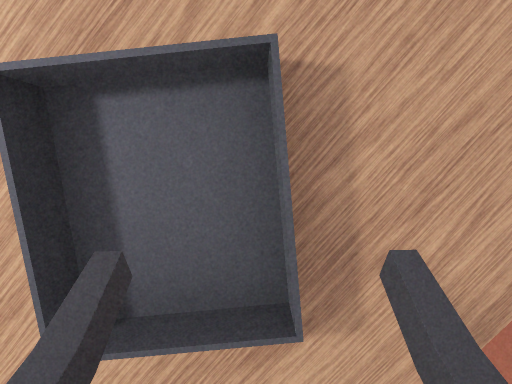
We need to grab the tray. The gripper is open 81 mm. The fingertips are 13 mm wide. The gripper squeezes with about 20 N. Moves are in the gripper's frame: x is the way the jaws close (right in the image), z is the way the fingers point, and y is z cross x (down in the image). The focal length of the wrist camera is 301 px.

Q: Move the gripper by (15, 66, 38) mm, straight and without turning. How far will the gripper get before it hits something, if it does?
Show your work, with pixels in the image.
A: Path of the gripper's tip: (255, 263) to (283, 285)
Height above the table: 116 mm to 49 mm
Nothing is in the way.
Answer: All the way

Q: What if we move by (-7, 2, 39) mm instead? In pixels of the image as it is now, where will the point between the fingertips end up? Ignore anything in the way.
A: (238, 193)

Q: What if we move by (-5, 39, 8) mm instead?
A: (244, 307)

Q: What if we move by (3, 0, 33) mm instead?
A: (263, 197)

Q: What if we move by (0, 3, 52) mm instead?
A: (255, 175)

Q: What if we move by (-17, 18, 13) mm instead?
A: (212, 267)

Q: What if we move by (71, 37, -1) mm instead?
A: (438, 327)

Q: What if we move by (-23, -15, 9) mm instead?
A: (182, 210)

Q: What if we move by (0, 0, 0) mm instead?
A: (255, 264)
